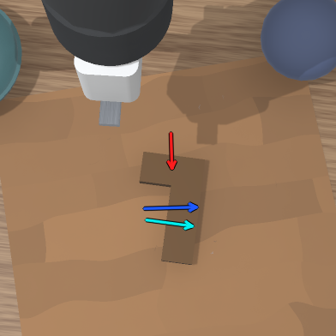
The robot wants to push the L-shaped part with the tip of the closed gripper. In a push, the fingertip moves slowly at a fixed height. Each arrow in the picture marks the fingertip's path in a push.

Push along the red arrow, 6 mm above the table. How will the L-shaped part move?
It slides along with almost no turn.
